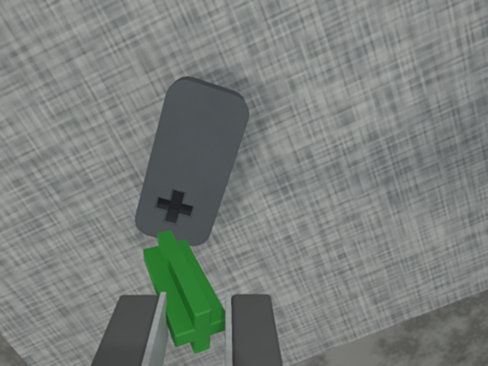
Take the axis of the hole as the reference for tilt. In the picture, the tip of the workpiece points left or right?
left
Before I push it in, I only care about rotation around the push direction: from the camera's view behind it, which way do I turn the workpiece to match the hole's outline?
Clockwise
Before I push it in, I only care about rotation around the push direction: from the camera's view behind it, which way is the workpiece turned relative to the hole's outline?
Counterclockwise
